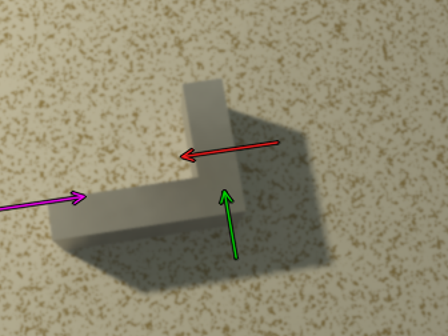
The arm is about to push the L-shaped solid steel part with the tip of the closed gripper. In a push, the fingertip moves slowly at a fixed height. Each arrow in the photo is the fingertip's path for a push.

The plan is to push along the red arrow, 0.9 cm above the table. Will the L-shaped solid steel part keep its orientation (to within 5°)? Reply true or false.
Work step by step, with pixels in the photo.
The push goes from (277, 142) to (182, 156).
In the photo, it goes mostly left.
The center of mass is at (168, 187).
The push's line passes above the center of mass.
Pushing left, above the center of mass, turns it counterclockwise.
Answer: false
